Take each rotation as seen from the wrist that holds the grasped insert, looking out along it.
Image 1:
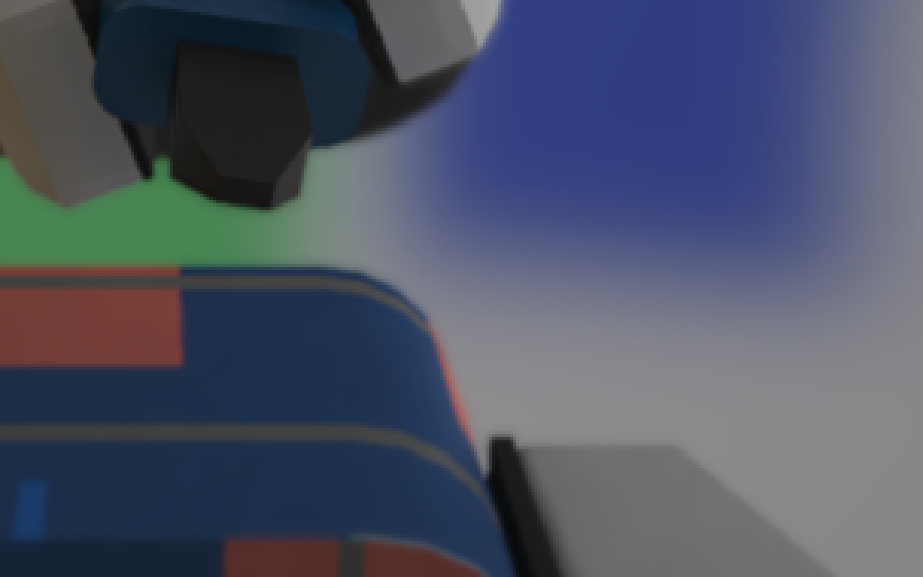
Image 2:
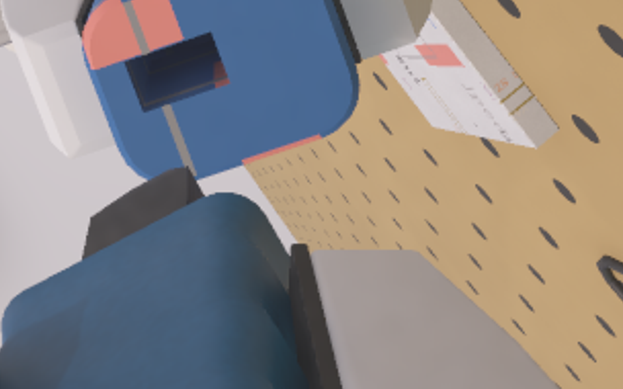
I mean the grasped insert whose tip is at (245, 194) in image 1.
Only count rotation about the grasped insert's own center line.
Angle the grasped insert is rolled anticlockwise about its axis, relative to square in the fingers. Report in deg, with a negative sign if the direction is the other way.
29.9

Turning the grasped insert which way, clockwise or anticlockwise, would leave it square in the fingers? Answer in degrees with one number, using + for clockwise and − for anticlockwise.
29.9

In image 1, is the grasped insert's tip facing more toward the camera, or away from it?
toward
